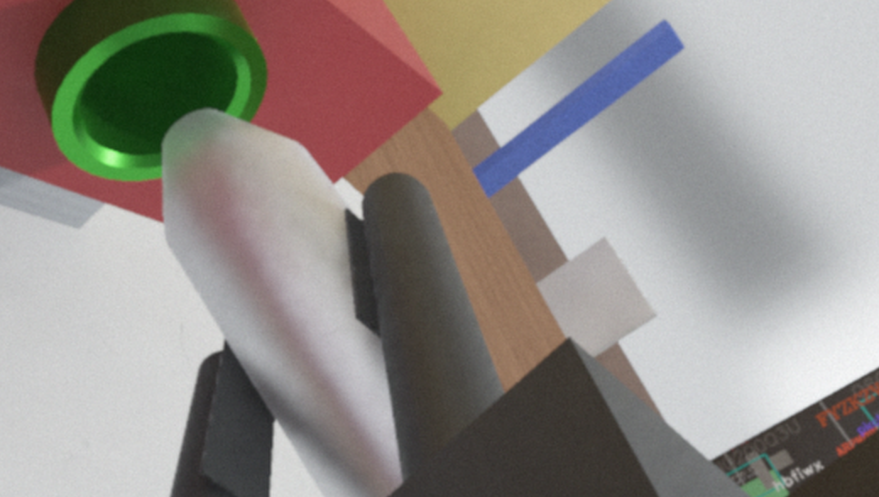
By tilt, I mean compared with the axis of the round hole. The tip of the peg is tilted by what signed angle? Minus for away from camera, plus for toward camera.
-3°
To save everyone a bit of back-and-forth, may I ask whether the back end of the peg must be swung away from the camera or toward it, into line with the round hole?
Away
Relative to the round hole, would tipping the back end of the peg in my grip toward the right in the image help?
No
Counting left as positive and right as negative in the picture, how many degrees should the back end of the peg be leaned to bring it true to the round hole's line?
8°
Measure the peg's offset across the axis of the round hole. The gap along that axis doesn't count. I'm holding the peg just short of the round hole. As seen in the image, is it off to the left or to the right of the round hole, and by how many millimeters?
To the right, 3 mm
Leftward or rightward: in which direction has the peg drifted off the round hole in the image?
Rightward
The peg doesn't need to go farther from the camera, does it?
No, it doesn't.
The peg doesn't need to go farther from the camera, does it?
No, it doesn't.
